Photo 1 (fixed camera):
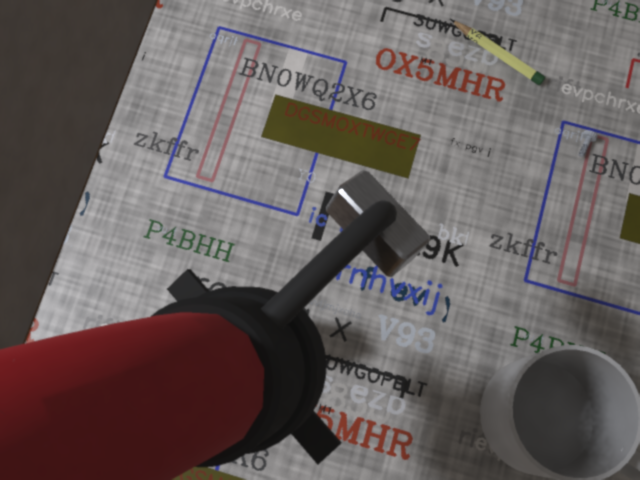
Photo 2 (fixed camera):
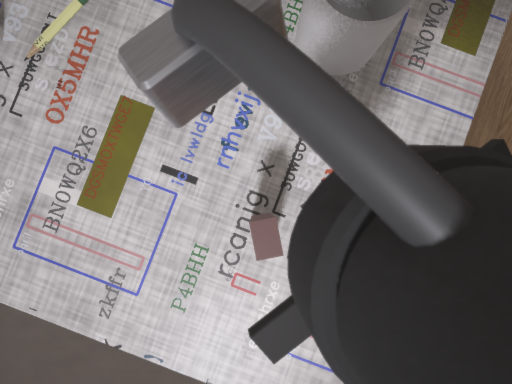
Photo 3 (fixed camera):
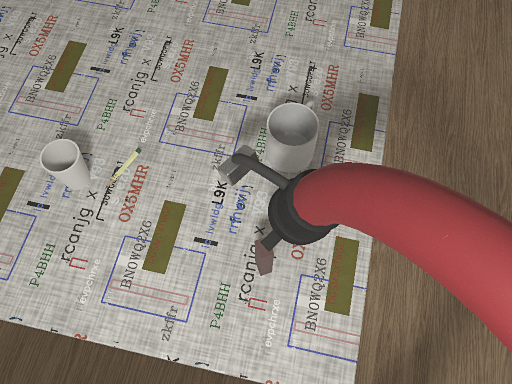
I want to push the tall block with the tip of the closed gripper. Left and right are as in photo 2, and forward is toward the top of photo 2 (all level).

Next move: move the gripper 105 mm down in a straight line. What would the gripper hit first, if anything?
The tall block
